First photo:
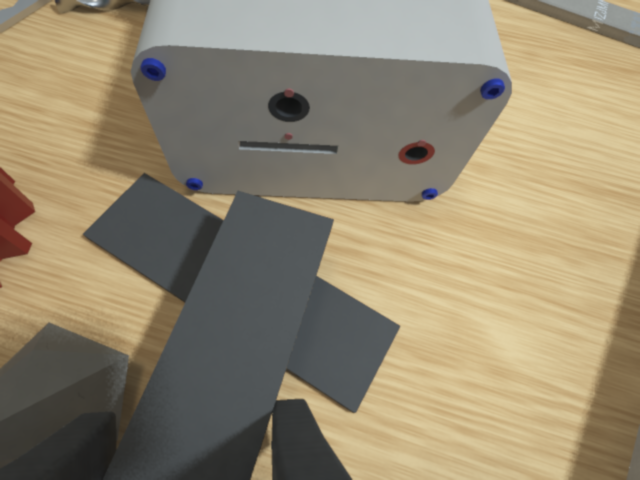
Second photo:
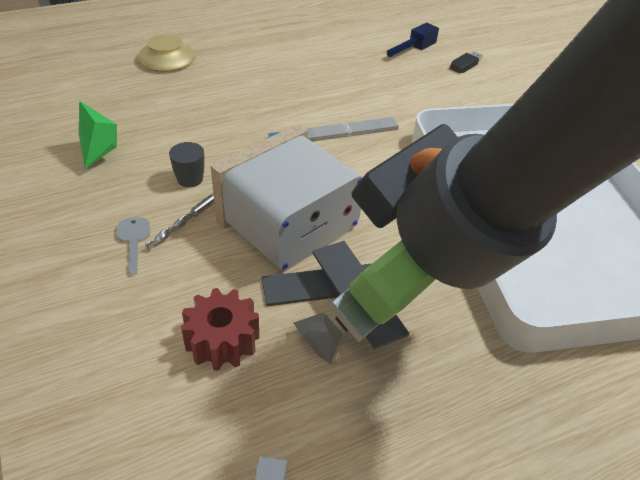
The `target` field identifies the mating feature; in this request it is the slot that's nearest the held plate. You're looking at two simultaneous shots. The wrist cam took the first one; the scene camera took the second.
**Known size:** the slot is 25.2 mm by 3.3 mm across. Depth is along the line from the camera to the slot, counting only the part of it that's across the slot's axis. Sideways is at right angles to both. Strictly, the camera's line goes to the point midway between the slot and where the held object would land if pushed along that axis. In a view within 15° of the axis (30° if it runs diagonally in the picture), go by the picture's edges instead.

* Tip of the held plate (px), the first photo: (285, 207)
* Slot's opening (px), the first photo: (288, 147)
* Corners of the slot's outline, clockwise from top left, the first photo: (237, 140), (338, 145), (336, 153), (239, 149)
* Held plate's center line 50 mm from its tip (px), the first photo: (202, 418)
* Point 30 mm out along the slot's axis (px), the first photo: (283, 255)
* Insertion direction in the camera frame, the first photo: [0.01, -0.90, 0.44]
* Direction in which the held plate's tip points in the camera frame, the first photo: [0.29, -0.85, 0.43]
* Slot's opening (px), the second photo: (314, 230)
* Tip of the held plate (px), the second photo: (328, 246)
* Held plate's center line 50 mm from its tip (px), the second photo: (362, 297)
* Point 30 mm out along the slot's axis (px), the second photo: (343, 254)
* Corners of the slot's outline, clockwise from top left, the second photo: (300, 236), (327, 221), (327, 224), (300, 240)
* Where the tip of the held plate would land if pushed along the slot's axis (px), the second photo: (313, 235)
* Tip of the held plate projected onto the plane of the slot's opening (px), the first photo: (287, 158)

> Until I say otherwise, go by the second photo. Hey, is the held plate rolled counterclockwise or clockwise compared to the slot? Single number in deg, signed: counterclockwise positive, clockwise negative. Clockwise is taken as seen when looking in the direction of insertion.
0.0

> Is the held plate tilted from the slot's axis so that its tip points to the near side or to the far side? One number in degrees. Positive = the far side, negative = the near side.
9.6

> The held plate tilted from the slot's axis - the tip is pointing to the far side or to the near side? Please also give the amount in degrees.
Far side, 9.6°

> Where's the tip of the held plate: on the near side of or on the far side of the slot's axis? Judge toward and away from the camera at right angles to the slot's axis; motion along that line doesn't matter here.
Far side

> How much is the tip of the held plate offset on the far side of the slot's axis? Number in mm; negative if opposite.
3.5

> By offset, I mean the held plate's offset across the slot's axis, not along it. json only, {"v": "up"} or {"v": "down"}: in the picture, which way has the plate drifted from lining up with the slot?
{"v": "down"}

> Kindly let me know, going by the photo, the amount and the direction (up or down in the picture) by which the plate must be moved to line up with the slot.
Up, 2.7 mm

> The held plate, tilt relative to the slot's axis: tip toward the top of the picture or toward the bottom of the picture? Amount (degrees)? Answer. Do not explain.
Up, 13.5°

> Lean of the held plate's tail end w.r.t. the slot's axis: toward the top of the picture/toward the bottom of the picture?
Down
